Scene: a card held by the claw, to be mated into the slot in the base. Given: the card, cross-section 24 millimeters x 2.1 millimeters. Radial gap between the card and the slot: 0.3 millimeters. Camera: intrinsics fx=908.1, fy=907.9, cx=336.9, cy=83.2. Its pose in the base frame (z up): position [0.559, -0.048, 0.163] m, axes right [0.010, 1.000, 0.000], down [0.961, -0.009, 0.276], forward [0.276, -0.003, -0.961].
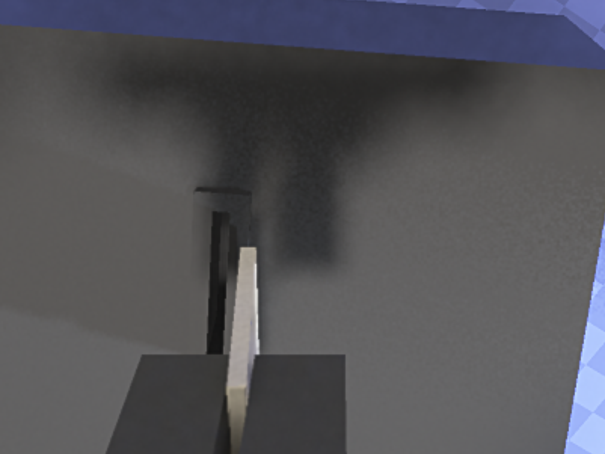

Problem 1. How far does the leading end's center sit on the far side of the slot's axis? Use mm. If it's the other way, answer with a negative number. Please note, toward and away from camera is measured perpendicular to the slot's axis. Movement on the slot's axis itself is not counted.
2
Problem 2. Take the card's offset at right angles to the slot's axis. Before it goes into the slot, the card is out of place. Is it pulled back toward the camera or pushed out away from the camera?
Pushed out
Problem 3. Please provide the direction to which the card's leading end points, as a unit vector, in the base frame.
[-0.03, -0.05, -1.00]
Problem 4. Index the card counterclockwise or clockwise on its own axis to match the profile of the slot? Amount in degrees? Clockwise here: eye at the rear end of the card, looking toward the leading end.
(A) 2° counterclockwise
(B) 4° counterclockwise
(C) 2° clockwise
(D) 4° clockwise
D
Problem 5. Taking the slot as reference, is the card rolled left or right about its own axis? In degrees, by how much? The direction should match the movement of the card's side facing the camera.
left, 4°
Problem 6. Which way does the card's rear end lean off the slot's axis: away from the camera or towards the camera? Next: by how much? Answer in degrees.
away, 1°
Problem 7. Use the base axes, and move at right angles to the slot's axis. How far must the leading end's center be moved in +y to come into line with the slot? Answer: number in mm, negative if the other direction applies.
-5
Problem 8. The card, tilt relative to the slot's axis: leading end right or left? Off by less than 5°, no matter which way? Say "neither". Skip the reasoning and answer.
neither
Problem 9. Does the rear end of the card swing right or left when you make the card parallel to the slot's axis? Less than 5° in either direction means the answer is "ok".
ok
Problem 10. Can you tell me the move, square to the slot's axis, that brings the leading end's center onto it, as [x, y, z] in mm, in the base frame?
[-3.3, -5.1, 0.0]
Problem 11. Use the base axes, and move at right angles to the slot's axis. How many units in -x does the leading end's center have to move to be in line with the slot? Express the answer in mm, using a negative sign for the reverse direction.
3
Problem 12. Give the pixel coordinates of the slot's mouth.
x=217, y=287
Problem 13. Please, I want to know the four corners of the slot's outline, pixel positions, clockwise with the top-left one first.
x=212, y=211, x=230, y=212, x=223, y=359, x=206, y=358
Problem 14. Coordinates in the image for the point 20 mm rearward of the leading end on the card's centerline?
x=244, y=408
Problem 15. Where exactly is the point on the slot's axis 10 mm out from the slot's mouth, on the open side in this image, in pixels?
x=208, y=322
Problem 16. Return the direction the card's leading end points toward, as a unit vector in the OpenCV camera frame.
[-0.05, -0.31, 0.95]
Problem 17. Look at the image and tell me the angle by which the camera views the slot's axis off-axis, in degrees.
30°
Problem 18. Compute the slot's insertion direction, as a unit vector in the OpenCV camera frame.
[0.00, -0.28, 0.96]
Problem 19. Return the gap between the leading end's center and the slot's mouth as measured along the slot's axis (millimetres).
4 mm
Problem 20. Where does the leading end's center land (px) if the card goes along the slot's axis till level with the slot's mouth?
x=252, y=306
